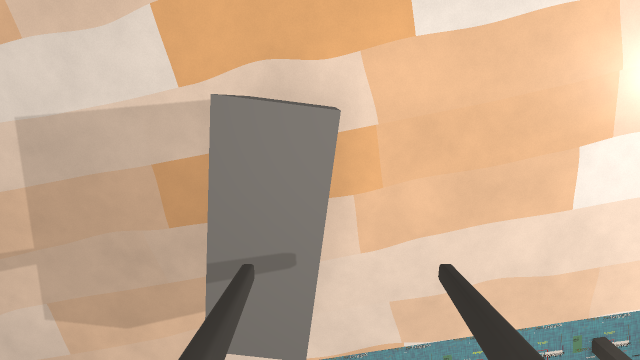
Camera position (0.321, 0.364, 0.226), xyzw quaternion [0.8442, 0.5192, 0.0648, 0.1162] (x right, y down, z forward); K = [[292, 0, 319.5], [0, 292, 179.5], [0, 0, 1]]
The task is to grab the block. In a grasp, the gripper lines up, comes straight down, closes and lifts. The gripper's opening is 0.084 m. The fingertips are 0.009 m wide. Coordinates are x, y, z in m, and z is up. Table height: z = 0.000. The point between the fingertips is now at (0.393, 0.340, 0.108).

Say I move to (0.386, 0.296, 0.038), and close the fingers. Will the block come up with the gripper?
Yes

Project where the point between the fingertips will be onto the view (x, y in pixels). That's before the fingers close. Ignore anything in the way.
(278, 231)

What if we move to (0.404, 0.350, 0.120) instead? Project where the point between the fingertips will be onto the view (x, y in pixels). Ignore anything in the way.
(380, 297)

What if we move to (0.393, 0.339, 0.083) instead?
(341, 245)

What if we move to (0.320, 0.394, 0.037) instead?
(365, 76)

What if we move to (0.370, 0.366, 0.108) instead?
(379, 203)

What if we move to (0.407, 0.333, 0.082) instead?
(342, 269)

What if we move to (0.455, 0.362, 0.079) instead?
(421, 310)

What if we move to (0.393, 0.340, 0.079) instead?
(342, 241)

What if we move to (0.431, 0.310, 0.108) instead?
(326, 355)
